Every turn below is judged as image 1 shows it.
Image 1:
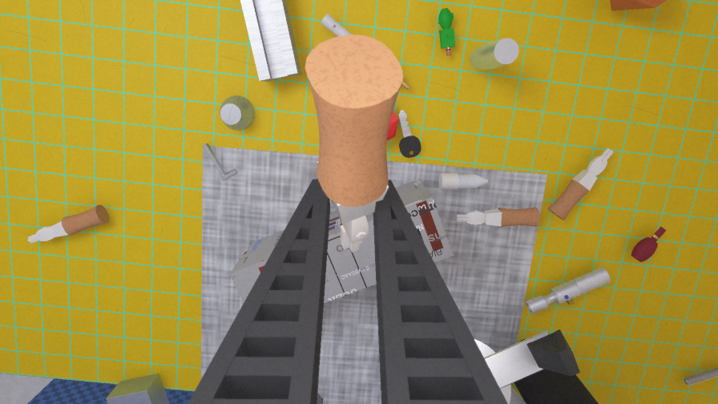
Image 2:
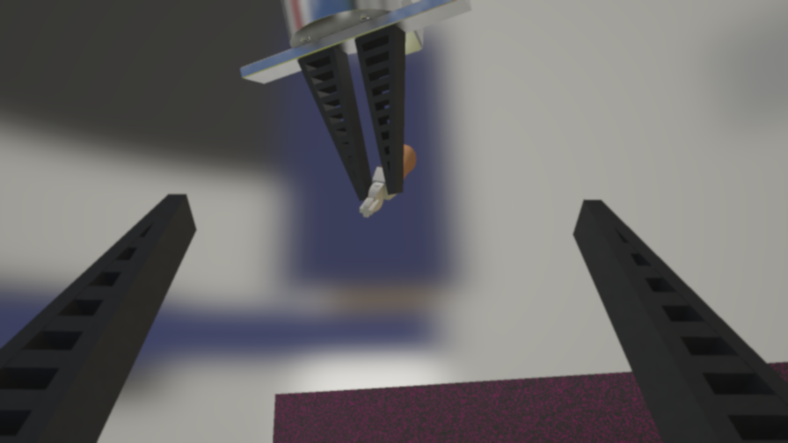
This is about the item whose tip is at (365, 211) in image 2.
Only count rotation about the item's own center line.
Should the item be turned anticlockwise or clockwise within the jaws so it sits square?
clockwise
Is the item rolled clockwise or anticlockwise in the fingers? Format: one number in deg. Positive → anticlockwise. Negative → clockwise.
+24
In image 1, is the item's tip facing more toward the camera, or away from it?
away
